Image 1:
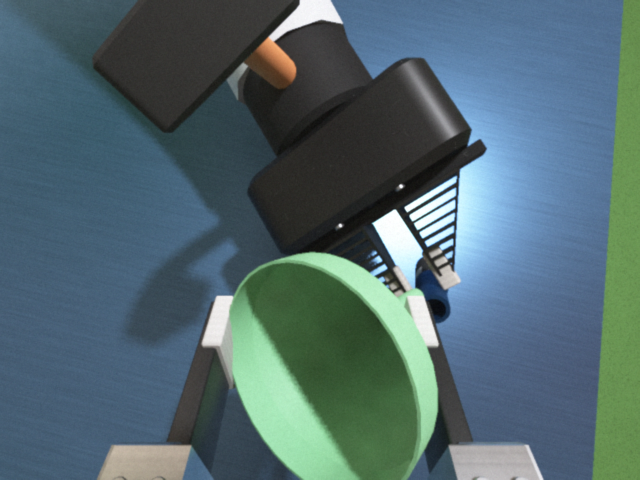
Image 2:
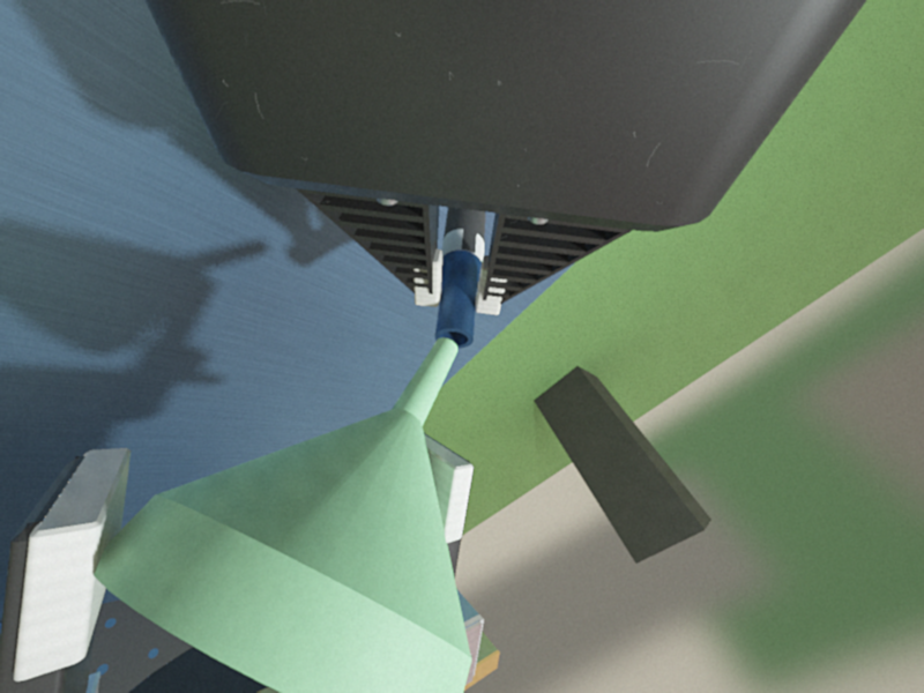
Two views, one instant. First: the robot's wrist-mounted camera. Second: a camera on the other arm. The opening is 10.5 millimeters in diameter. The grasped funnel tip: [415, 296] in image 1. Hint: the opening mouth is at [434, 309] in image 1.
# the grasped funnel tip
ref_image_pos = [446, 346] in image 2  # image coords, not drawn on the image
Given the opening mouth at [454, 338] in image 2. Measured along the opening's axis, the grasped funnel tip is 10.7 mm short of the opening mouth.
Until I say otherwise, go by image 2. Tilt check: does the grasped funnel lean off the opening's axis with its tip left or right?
Right
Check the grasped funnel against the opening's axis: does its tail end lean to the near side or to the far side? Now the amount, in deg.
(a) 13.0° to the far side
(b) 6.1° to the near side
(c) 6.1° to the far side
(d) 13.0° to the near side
d
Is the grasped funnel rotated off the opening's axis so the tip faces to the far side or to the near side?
Far side
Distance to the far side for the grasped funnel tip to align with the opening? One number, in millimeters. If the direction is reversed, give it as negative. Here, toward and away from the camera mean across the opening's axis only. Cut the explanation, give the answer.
+12.7
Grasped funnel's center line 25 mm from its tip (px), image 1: [390, 314]
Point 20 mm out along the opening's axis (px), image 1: [436, 328]
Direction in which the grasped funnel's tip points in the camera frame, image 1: [0.61, -0.15, 0.78]
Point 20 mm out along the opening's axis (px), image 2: [449, 389]
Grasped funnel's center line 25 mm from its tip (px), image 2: [412, 408]
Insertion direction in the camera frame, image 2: [0.07, -0.87, 0.49]
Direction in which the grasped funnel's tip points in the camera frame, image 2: [0.35, -0.67, 0.65]
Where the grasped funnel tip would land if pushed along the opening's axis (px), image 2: [449, 319]
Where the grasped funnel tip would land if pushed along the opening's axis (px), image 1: [415, 288]
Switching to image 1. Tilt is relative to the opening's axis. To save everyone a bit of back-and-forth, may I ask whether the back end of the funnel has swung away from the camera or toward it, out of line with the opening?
Toward
